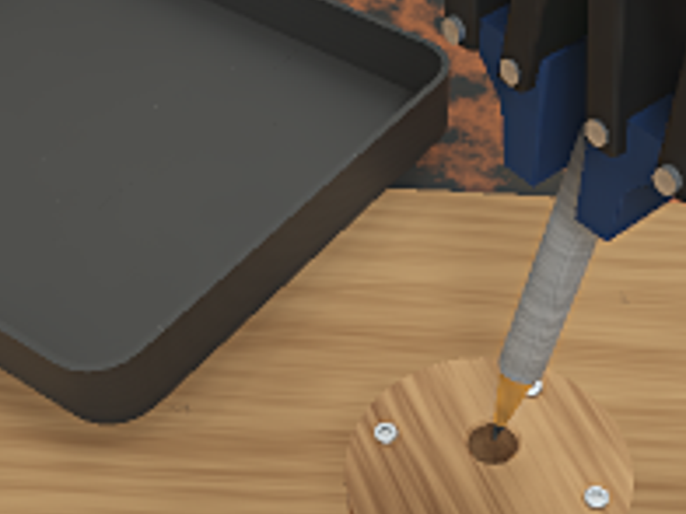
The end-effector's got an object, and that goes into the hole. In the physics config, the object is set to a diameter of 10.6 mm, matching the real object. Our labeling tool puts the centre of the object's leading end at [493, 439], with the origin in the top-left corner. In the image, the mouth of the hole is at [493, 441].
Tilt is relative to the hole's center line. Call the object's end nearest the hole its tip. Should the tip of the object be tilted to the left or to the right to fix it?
The tip should be tilted to the right.
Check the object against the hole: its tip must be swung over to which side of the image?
Right
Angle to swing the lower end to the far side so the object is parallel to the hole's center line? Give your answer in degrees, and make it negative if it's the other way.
+9
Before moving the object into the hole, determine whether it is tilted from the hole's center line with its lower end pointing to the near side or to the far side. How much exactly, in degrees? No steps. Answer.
9° to the near side
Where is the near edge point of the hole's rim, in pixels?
[491, 461]
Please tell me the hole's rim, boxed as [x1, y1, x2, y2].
[467, 421, 518, 462]
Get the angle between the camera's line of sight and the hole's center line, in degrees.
36
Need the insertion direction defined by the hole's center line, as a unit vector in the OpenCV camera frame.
[-0.01, 0.57, 0.82]
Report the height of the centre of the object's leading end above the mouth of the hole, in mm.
0.3
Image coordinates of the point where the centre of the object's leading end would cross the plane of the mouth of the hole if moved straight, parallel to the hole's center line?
[493, 439]
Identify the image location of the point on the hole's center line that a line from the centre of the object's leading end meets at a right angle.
[493, 440]
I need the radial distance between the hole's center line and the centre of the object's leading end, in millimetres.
0.5
